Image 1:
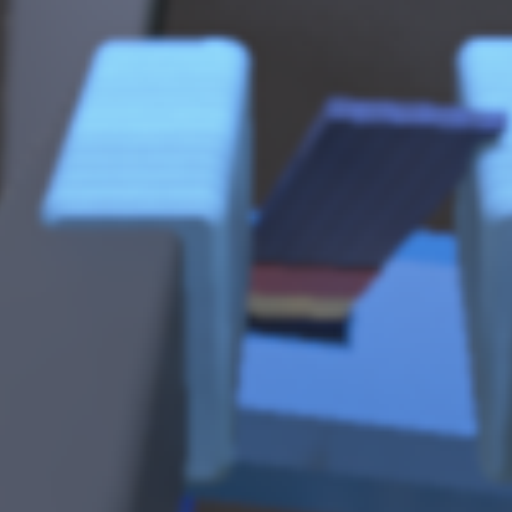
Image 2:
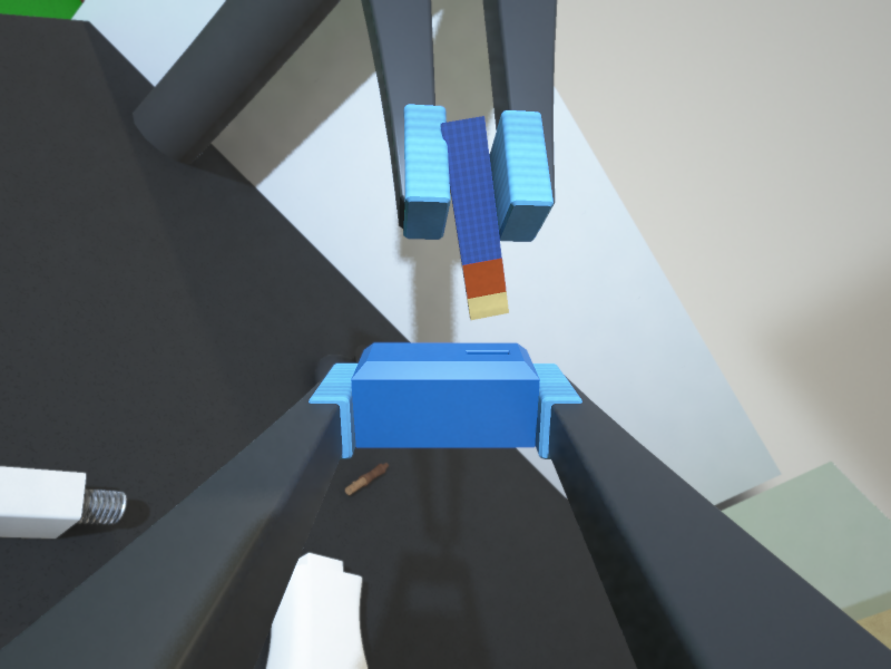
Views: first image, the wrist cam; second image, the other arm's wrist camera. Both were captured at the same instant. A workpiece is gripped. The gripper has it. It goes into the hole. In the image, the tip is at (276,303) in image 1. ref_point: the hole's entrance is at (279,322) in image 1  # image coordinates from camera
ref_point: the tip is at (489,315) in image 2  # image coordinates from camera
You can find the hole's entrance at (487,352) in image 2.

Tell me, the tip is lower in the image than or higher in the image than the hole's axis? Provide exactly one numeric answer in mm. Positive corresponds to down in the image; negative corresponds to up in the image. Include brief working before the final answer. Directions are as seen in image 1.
Tip at (276,303), hole at (279,322)
Gap along the axis ≈ 6.8 mm
Pushed straight in, it lands at (275,334)
Its miss has a component of 12.6 px down in the image
Scale that way ≈ 18.25 px/mm
Offset = 12.6 / 18.25 = 0.7 mm
=> 0.7

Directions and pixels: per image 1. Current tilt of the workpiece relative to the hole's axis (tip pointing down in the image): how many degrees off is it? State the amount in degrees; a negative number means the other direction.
-2

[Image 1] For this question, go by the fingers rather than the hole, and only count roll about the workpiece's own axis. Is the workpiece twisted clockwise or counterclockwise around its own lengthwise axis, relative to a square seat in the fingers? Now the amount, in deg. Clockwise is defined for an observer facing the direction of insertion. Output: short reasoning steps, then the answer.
Across its tip, its midline runs from (209,299) to (343,306)
Square in the fingers, that would run from (209,300) to (343,306)
So it's rolled about 0°
=> 0 degrees

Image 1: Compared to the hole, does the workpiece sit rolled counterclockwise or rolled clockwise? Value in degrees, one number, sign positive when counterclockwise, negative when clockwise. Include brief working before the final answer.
Across its tip, its midline runs from (209,299) to (343,306)
Matched to the hole, that would run from (209,292) to (342,314)
So it's rolled about 7° counterclockwise
=> 7

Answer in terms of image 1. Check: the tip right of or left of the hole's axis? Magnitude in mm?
left, 0.2 mm

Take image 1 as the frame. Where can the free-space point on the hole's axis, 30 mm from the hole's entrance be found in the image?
(286,147)

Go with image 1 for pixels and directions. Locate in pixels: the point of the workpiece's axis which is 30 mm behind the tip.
(404,134)

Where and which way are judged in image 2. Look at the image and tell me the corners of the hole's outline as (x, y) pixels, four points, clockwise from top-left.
(466,350), (507,350), (509,354), (467,354)

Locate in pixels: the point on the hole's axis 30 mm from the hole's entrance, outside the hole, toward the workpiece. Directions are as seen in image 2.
(493,179)

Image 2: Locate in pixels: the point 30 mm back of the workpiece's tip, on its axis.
(464,137)

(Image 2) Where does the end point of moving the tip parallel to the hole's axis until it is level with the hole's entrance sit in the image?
(488,350)

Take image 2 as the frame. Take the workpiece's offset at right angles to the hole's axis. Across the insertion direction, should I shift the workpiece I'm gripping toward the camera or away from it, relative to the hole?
I should shift it toward the camera.
